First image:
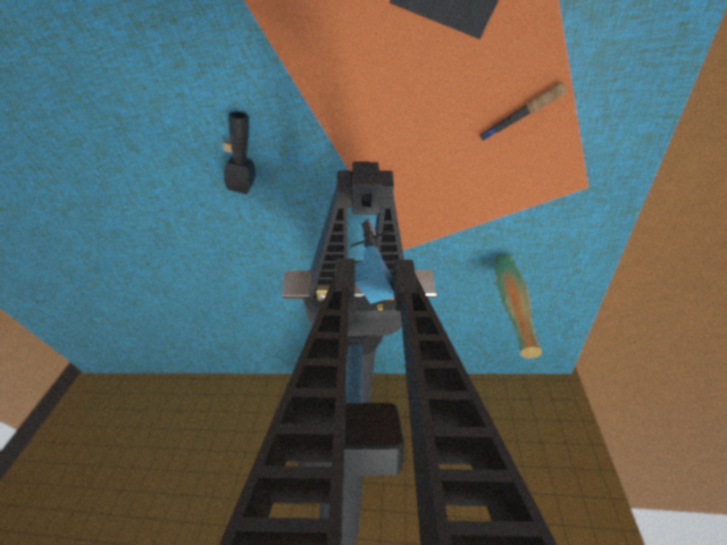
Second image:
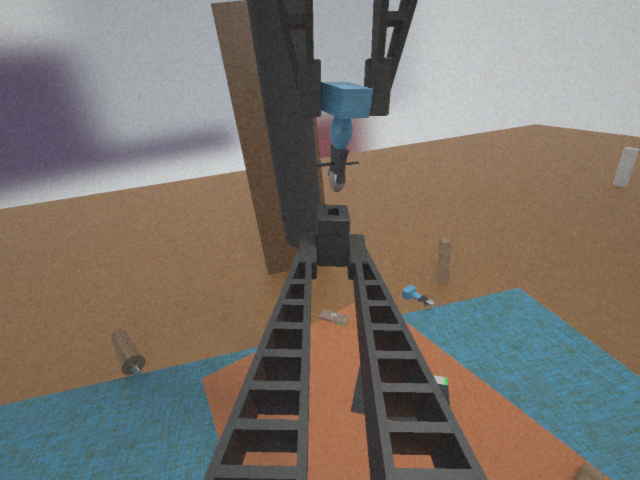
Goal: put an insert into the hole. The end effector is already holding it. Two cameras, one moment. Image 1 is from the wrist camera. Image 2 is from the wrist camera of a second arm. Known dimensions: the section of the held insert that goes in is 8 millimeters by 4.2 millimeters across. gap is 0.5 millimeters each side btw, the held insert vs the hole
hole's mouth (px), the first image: (366, 200)
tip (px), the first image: (367, 221)
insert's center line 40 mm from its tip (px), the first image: (376, 287)
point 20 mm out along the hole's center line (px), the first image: (368, 224)
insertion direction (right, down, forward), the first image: [-0.02, -0.69, 0.73]
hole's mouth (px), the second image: (333, 211)
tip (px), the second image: (335, 190)
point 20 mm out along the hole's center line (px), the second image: (335, 168)
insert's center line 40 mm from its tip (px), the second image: (345, 87)
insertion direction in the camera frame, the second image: [-0.01, 0.90, 0.44]
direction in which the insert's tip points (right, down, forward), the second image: [-0.06, 0.85, 0.52]
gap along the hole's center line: 11.8 mm
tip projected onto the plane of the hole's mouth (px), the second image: (334, 215)
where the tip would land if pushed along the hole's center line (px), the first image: (366, 207)
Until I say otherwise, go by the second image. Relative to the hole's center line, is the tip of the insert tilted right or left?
left
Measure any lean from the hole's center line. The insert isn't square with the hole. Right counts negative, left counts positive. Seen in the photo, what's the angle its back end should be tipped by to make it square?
3°
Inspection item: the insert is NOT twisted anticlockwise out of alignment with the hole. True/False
False
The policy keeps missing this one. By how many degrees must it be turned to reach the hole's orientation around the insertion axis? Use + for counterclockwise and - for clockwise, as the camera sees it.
-25°
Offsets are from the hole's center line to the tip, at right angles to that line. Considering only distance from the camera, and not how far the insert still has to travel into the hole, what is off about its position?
It is too close to the camera
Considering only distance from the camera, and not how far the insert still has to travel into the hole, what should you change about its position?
Move it farther from the camera
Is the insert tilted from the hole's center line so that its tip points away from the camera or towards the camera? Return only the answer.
away
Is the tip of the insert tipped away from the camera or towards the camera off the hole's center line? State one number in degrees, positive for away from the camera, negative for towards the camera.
5
